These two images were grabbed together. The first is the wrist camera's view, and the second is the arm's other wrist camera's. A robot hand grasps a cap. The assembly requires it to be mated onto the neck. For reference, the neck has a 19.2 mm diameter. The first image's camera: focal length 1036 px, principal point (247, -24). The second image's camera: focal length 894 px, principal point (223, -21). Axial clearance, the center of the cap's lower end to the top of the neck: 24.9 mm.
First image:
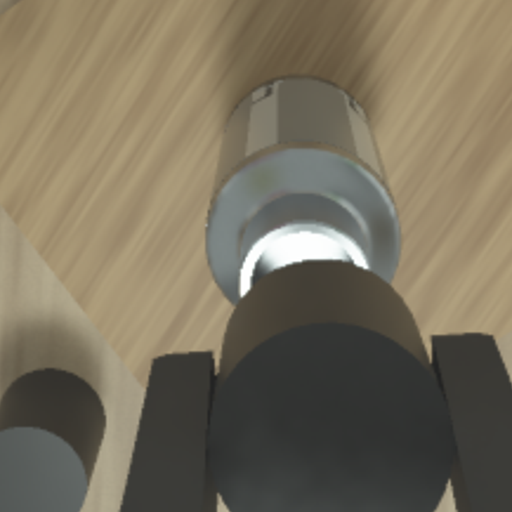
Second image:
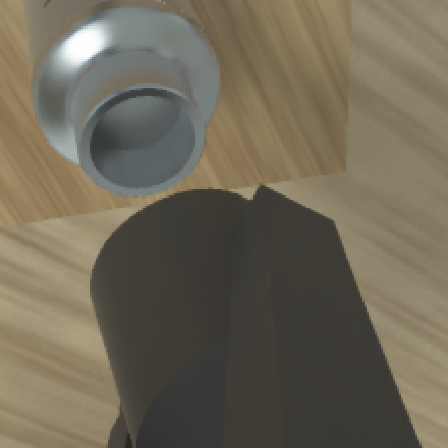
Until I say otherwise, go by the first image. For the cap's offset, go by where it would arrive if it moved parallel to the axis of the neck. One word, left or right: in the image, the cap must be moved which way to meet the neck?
left
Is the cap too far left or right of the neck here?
right
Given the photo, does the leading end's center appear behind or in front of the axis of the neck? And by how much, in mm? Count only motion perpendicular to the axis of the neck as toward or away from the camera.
2 mm in front
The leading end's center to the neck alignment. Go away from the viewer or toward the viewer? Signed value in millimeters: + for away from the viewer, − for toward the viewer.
2
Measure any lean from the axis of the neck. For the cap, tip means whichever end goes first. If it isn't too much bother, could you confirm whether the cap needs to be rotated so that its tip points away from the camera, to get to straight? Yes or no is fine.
No
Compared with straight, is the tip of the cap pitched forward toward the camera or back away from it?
The tip is pitched back away from the camera.
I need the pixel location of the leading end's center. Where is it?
(321, 357)
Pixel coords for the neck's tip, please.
(305, 285)
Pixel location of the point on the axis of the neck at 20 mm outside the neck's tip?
(308, 356)
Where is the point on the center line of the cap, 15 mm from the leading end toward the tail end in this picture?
(327, 411)
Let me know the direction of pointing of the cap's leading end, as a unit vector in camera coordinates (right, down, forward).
[0.03, -0.01, 1.00]
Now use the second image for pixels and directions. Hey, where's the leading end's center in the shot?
(183, 266)
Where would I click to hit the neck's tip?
(143, 143)
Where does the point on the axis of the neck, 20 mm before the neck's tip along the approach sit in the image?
(166, 226)
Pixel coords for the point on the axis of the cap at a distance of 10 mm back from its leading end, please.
(209, 326)
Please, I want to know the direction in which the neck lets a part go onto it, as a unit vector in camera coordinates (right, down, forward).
[-0.23, -0.36, 0.90]
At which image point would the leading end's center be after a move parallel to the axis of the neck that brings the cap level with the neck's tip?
(152, 157)
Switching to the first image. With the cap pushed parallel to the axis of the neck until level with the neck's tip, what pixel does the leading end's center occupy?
(315, 269)
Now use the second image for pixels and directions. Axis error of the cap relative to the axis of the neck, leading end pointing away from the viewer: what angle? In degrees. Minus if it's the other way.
-5
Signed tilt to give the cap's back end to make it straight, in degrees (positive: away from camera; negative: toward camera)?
-5°
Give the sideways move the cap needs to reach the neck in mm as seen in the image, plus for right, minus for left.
-1 mm
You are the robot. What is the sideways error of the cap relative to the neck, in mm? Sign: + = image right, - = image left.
+1 mm
